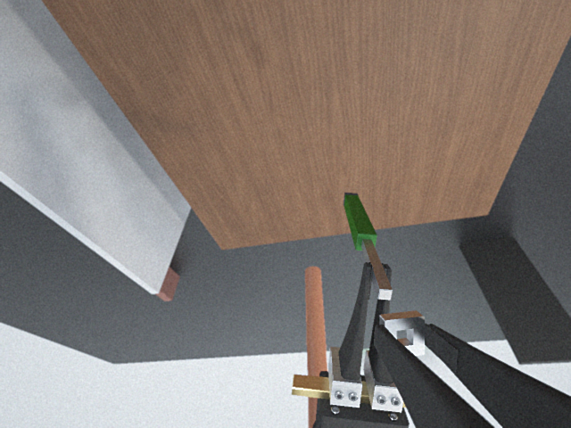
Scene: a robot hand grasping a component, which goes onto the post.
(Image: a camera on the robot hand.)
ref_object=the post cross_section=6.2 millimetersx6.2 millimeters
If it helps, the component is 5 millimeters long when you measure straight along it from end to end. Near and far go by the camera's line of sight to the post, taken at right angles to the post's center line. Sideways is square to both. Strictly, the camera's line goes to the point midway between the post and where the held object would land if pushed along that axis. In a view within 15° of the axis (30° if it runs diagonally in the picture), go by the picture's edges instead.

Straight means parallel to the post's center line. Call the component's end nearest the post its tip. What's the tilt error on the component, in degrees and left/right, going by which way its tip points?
16.1° left
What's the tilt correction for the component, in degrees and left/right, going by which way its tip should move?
16.1° right
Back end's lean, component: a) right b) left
a
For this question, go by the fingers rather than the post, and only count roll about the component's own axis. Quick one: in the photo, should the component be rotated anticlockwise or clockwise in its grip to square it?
It should be rotated clockwise in its grip.
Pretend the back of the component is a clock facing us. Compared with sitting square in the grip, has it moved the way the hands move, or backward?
It has moved backward, 5.6°.
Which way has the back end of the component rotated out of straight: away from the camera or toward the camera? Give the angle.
Toward the camera, 10.0°
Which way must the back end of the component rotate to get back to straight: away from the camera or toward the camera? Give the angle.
Away from the camera, 10.0°
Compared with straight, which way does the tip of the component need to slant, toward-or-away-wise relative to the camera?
Toward the camera
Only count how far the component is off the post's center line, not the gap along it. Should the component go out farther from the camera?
No
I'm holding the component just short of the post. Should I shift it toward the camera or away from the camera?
I should shift it toward the camera.
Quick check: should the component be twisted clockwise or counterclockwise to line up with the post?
clockwise
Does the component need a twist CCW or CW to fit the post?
It needs a 5.6° twist CW.
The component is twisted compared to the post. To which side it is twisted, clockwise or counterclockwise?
Counterclockwise
